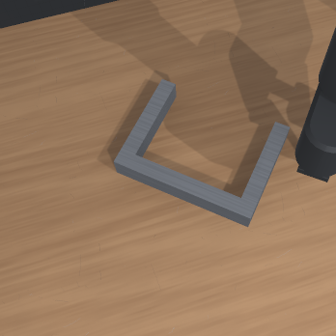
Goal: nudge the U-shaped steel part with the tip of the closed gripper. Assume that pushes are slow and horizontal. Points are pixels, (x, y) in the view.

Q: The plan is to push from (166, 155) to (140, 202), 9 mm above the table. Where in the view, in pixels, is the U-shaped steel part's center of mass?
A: (196, 162)

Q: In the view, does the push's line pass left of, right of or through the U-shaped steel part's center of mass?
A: Left of it

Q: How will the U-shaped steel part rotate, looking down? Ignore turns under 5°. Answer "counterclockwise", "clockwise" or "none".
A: counterclockwise
